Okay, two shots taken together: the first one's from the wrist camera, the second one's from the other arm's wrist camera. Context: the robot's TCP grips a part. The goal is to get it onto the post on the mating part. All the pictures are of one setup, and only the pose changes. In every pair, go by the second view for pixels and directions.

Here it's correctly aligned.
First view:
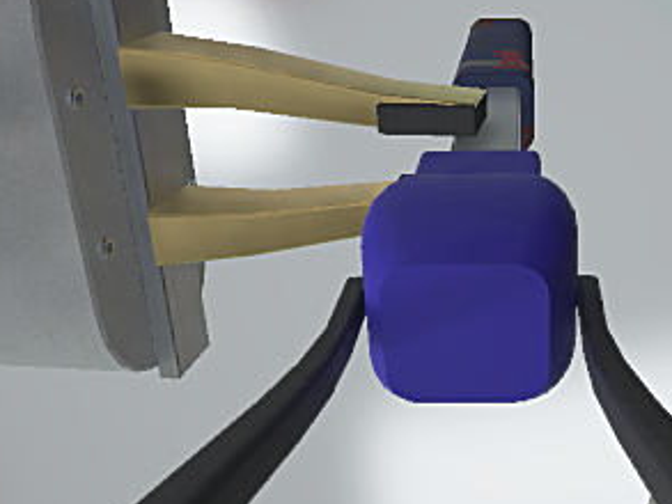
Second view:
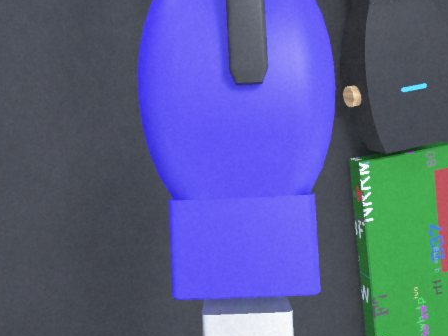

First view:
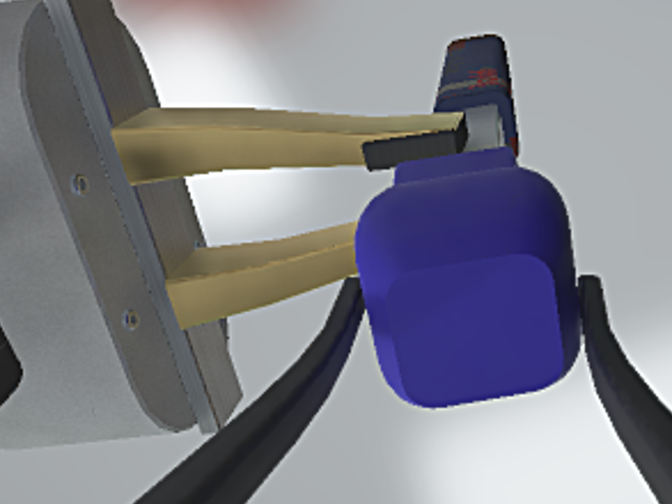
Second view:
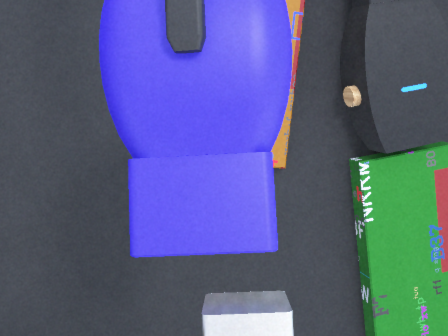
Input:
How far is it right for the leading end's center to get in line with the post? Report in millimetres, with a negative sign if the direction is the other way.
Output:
5.9
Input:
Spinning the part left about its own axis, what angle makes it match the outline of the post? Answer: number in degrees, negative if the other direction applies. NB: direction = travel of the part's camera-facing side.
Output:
-1.8
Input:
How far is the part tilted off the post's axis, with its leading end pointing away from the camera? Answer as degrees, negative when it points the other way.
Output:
-3.6
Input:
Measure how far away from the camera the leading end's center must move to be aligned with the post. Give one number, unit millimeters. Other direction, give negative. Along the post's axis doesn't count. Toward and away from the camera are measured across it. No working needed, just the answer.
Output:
0.9
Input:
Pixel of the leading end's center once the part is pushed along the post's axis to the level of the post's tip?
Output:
(211, 304)
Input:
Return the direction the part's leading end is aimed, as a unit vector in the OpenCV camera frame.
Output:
[0.05, 0.99, -0.15]
